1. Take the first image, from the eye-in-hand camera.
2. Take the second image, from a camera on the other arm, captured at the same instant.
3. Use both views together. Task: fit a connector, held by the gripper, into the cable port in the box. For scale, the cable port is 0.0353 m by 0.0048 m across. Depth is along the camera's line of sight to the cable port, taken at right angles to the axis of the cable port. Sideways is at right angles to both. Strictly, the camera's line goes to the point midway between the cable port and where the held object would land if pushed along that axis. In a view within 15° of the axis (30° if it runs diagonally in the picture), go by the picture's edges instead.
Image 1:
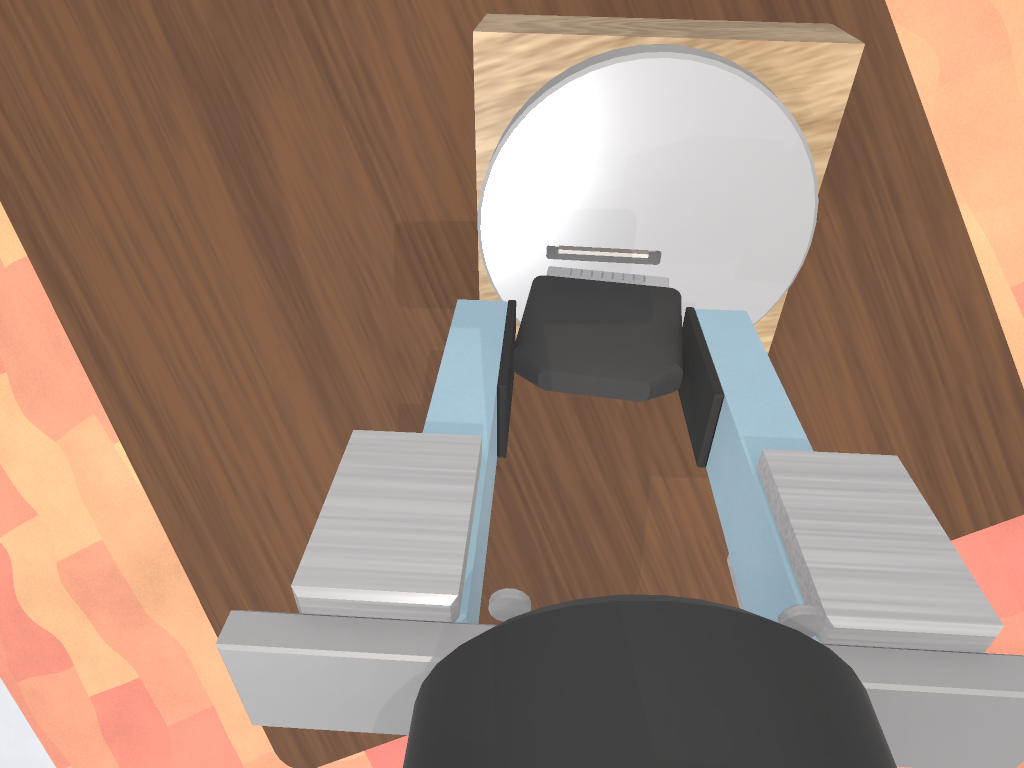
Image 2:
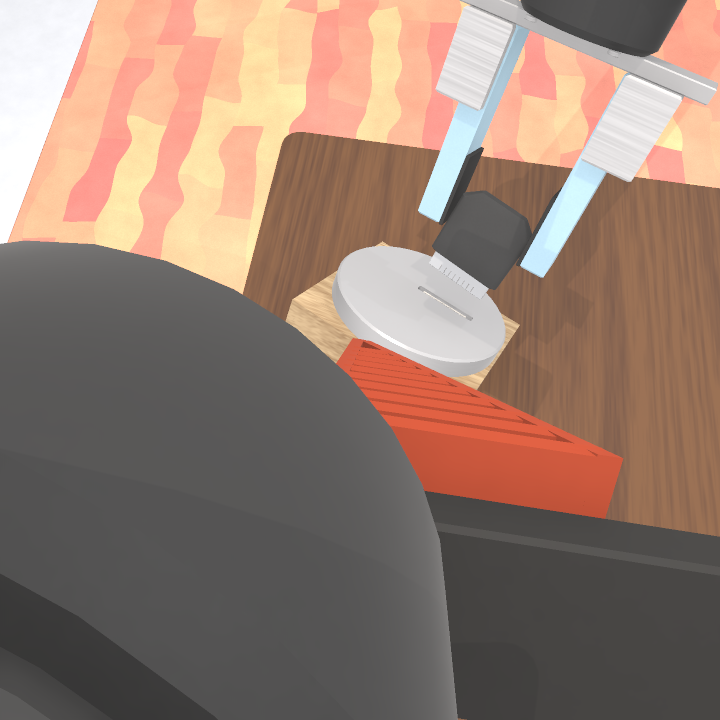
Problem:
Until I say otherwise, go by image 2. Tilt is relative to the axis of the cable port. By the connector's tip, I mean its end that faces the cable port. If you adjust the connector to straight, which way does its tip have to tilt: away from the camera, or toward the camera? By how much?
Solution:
Away from the camera, 4 degrees
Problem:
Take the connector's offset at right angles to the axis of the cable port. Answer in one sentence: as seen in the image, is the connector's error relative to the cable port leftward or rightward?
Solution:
Its error is leftward.
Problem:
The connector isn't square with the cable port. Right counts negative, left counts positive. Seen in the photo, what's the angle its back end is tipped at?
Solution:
-5°
